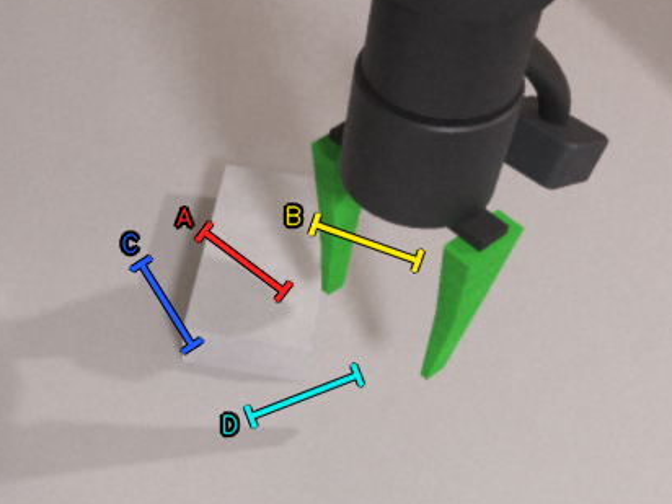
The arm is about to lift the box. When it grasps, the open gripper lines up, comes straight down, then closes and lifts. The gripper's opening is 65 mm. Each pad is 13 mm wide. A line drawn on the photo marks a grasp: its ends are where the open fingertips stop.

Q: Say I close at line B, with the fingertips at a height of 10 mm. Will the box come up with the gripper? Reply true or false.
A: false
